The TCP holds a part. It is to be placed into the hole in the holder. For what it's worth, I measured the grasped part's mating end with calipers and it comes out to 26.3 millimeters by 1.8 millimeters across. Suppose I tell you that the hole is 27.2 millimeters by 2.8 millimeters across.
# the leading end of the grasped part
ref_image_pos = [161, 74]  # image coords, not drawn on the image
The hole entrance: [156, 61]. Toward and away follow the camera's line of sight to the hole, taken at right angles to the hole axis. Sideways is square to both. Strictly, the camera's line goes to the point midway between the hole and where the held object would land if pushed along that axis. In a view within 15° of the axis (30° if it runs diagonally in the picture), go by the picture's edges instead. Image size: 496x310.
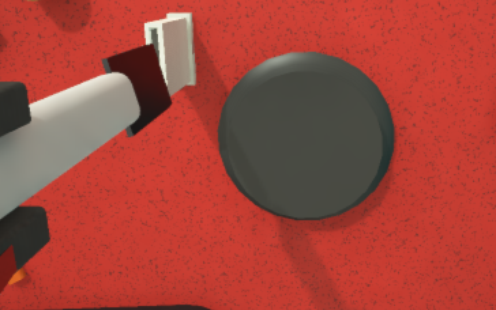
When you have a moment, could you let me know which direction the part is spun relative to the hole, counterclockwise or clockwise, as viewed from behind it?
Counterclockwise
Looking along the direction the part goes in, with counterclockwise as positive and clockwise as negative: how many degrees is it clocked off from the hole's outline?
13°
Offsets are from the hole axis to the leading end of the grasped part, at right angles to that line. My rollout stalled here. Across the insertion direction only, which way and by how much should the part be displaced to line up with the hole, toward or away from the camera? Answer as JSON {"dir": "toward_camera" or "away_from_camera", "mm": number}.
{"dir": "away_from_camera", "mm": 3.0}
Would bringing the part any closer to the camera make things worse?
Yes
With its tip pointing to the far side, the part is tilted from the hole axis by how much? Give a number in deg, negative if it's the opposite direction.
0
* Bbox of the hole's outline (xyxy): [150, 29, 162, 92]
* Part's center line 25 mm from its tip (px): [140, 85]
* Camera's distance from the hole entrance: 22.9 cm
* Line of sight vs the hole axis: 20°
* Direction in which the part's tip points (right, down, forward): [0.02, -0.27, 0.96]
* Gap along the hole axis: 10.1 mm
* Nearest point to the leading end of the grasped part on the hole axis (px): [148, 65]
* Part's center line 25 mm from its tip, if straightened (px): [140, 85]
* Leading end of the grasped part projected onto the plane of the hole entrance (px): [169, 70]
